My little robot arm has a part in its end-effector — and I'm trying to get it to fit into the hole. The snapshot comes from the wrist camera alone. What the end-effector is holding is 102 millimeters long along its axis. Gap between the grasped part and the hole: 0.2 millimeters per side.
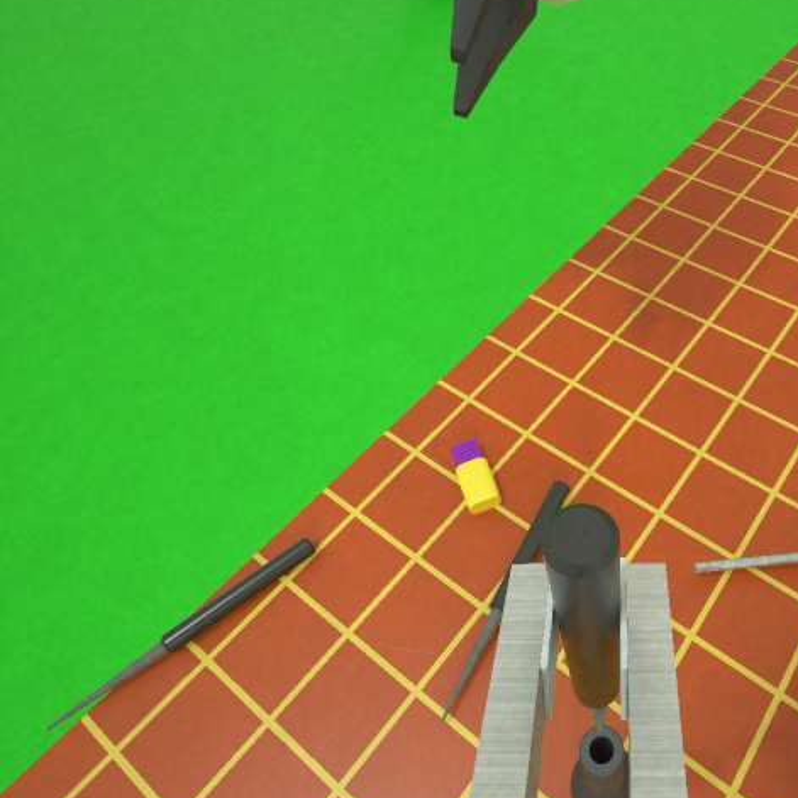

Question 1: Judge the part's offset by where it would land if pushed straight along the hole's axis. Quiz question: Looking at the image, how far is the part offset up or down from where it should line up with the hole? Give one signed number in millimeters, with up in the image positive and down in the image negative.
+2 mm
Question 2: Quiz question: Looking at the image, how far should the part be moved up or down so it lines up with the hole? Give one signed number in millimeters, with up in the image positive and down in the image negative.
-2 mm
